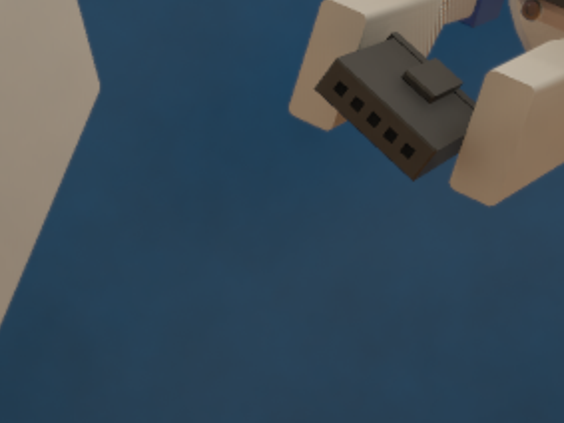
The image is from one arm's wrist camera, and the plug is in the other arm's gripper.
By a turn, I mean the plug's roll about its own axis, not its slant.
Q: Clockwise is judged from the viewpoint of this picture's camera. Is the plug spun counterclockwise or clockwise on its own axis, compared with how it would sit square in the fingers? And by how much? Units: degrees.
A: clockwise, 19°
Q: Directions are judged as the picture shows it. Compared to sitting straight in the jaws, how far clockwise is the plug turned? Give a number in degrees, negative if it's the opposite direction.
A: 19
